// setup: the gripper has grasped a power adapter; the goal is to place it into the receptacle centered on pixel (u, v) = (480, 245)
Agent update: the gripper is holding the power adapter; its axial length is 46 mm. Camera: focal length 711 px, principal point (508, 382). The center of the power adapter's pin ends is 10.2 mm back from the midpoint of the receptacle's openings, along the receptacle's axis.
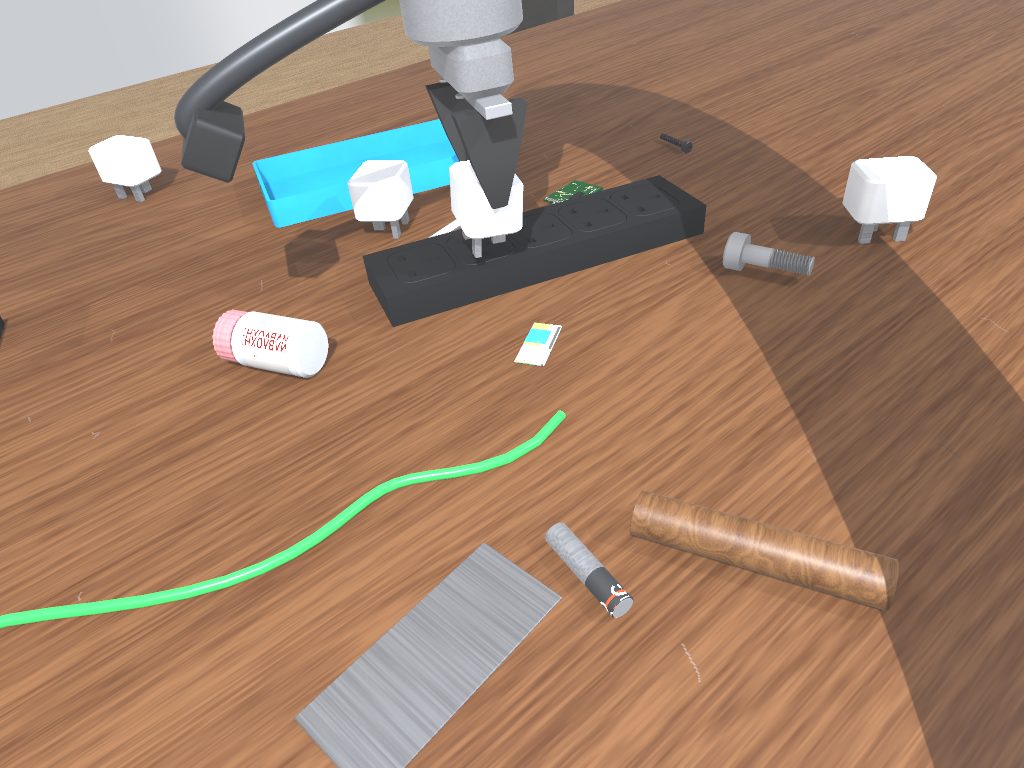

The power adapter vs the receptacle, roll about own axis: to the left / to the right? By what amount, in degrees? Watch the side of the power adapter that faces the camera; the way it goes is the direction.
4 deg left
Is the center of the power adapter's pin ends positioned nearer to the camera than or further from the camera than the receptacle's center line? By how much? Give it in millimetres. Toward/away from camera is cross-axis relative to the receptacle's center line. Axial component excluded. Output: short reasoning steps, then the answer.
Lower end at (486, 243), receptacle at (480, 245)
Gap along the axis ≈ 10.2 mm
Pushed straight in, it lands at (488, 258)
Its miss has a component of 13.5 px nearer to the camera
Scale that way ≈ 0.77 px/mm
Offset = 13.5 / 0.77 = 17.5 mm
Answer: 17.5 mm nearer
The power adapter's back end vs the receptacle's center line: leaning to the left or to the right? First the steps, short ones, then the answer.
Lower end at (486, 243)
30 mm back along its center line: (486, 199)
If it were straight, that would be at (481, 198)
The difference has a component of 4.4 px to the right
At about 1.7 px/mm, that's 4.4 / 1.7 = 2.6 mm
Its back end leans asin(2.6 / 30) = 5° that way, so its lower end points to the left
Answer: Right
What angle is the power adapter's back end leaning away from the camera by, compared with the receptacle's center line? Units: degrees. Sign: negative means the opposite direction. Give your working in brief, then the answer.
If it were straight, the power adapter would be seen about 62° from end-on
It's seen about 59° from end-on
Its back end leans 62 - 59 = 3° nearer to the camera, so its lower end points further from the camera
Answer: -3
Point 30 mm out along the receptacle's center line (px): (475, 202)
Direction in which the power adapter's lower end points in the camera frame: [-0.01, 0.74, 0.67]
